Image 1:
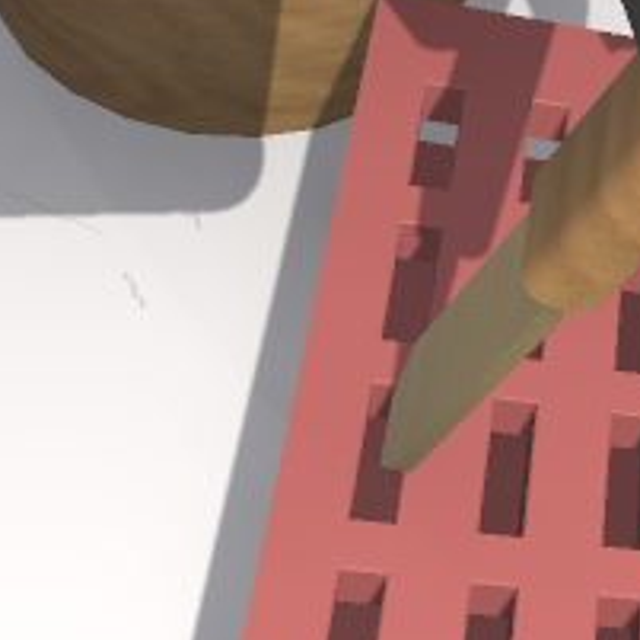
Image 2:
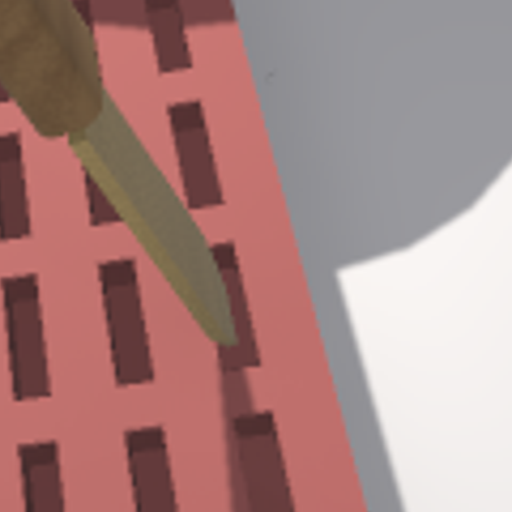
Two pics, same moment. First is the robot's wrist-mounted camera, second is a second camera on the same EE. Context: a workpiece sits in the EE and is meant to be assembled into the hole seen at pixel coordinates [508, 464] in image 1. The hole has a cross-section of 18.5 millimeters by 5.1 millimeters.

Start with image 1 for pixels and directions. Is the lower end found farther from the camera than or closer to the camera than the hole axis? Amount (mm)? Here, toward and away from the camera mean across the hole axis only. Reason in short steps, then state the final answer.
Image 1: lower end at [391, 430], hole at [508, 464]
Image 2: lower end at [227, 316], hole at [125, 320]
Let g be the gap along the axis, d the offset away from image 1's camera, and s the offset to the right in image 1
s ≈ -14.3 mm
In image 1 it looks 0.9 mm out along the axis: 0.52 g + 0.85 d + 0.05 s = 0.9
In image 2 it looks -3.1 mm out along the axis: 0.42 g - 0.89 d + 0.16 s = -3.1
Solving: g = 0.9 mm, d = 1.3 mm
Final answer: farther, 1.3 mm
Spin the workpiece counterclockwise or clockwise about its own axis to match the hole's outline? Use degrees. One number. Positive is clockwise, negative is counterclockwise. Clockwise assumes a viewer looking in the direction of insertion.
0
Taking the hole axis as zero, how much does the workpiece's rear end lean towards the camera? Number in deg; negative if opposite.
8
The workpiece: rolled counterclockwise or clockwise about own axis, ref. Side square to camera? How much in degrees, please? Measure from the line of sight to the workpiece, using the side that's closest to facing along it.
counterclockwise, 30°
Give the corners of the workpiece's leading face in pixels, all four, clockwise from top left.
[393, 393], [402, 396], [389, 468], [379, 466]
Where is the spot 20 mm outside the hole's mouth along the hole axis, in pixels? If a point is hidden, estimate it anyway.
[532, 373]
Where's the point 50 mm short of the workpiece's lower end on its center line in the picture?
[553, 254]
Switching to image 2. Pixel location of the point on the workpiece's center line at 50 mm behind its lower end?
[79, 102]
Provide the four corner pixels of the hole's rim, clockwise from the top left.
[98, 264], [133, 258], [154, 380], [117, 385]
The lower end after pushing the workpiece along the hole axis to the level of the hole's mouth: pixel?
[228, 319]
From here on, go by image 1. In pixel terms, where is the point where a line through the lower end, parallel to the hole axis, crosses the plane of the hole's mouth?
[390, 434]
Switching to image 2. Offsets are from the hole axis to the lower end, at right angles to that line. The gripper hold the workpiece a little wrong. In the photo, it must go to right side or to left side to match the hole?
Left side
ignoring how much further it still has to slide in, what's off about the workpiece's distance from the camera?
it's too close
